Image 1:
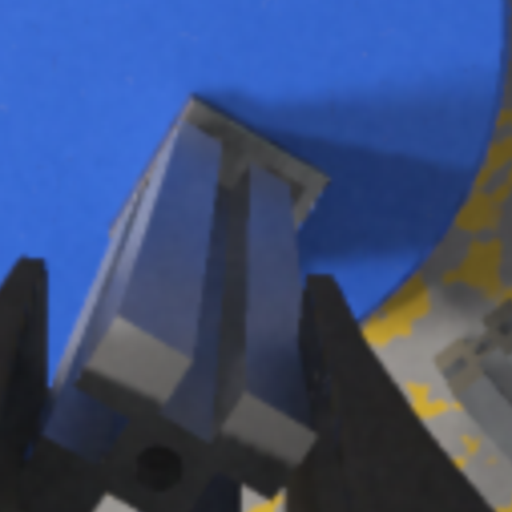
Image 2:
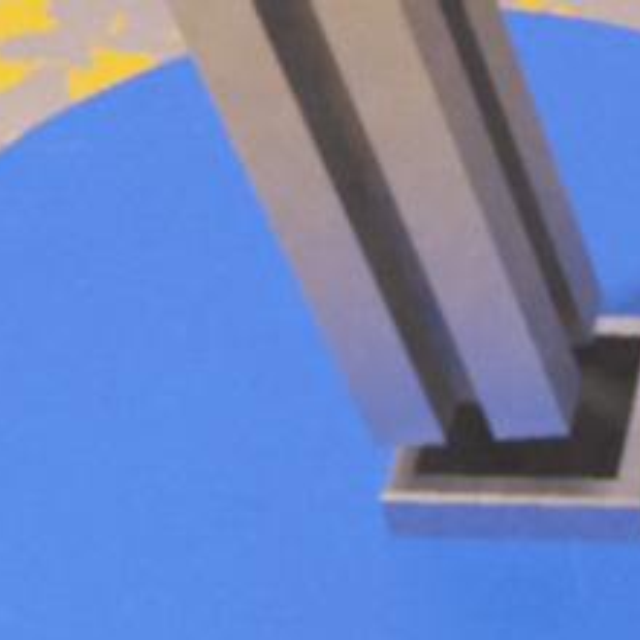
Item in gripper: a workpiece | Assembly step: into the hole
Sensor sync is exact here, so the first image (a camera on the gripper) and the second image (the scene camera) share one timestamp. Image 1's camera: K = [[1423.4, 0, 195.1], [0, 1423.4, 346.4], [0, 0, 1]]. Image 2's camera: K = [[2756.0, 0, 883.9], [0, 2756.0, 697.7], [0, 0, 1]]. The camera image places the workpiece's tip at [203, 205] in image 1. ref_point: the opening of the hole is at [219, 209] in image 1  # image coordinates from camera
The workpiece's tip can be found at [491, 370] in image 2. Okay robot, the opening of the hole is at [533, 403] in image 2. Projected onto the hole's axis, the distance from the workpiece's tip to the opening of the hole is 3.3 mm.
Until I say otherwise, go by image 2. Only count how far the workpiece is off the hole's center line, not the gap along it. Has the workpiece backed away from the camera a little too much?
Yes
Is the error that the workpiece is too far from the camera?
Yes
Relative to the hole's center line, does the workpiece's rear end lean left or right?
Left
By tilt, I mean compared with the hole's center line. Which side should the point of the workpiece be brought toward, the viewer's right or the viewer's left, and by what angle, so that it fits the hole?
The viewer's left, 7°
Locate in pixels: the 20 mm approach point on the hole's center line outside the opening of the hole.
[485, 198]
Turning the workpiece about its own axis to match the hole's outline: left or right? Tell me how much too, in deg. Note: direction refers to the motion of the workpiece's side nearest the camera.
0°
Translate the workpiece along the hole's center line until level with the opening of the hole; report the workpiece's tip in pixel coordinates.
[499, 401]
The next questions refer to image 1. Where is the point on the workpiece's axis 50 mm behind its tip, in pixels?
[182, 325]
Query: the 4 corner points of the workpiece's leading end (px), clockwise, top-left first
[182, 119], [289, 185], [223, 288], [117, 225]
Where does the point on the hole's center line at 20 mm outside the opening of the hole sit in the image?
[233, 261]
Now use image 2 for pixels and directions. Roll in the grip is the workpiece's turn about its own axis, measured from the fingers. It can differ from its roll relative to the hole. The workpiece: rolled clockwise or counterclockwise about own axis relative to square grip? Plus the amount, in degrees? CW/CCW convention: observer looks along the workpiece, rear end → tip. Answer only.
Clockwise, 28°
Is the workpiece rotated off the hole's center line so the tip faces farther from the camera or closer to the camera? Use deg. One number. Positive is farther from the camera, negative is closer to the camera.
-3
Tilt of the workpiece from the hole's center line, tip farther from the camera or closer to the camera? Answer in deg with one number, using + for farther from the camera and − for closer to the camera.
-3
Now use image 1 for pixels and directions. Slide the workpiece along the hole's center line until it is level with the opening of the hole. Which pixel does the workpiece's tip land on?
[201, 197]
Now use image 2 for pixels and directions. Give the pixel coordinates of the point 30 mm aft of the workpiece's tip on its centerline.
[355, 41]
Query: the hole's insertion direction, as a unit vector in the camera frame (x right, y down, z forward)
[0.07, 0.63, 0.77]
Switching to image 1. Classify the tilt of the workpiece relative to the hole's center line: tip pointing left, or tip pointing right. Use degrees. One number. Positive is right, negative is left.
5
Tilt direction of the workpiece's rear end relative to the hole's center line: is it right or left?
Left
